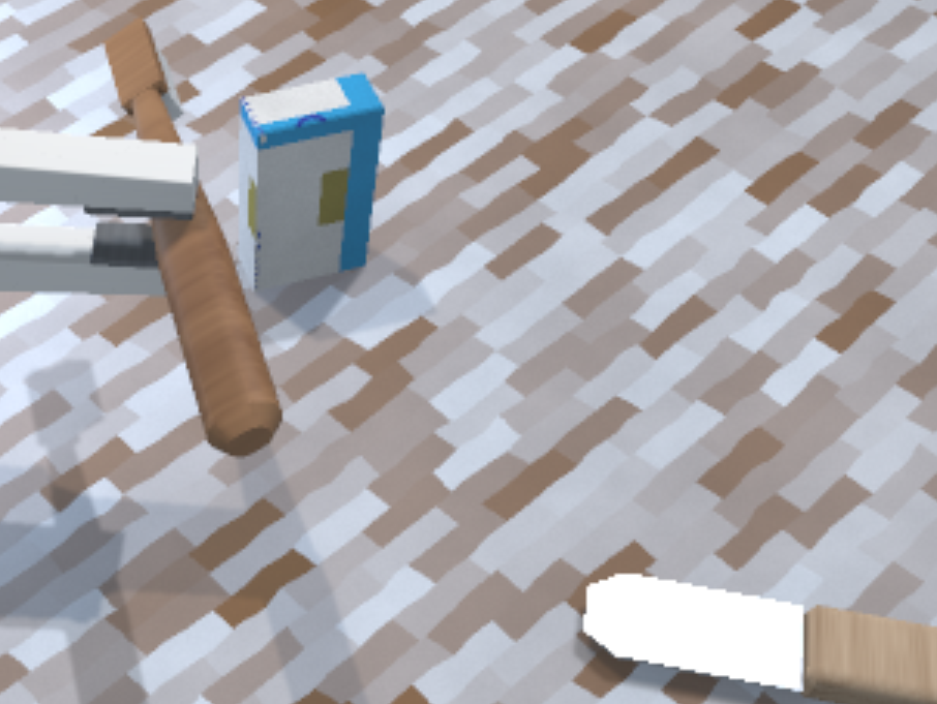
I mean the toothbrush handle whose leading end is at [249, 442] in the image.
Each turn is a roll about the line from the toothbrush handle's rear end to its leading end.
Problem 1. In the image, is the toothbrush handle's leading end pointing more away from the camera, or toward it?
toward
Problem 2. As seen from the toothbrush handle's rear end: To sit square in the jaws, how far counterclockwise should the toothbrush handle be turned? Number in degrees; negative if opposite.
30
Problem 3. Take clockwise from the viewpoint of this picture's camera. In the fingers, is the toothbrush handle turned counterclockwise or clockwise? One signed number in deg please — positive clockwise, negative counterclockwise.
-30
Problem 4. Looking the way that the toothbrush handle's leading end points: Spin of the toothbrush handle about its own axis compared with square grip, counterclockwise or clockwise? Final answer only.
clockwise
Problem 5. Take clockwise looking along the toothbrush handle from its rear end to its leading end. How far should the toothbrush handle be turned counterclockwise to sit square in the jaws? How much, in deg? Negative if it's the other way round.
30
